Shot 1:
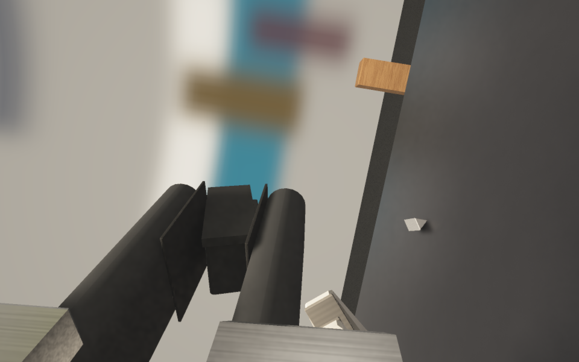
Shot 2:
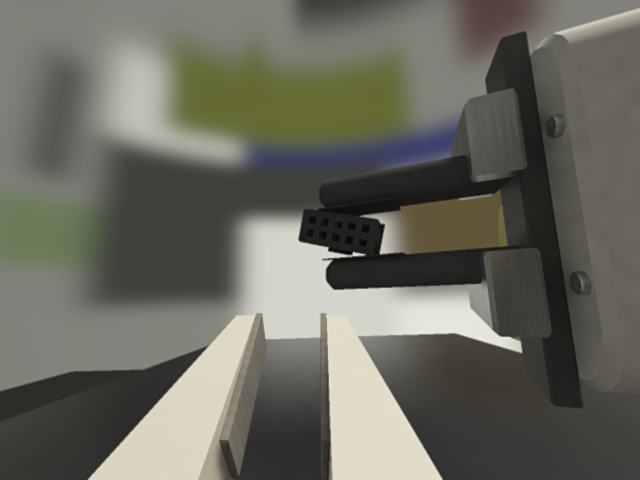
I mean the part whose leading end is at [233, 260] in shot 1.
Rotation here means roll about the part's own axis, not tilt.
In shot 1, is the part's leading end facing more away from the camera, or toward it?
Away

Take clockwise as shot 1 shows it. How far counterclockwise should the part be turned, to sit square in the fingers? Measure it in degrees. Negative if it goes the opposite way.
-16
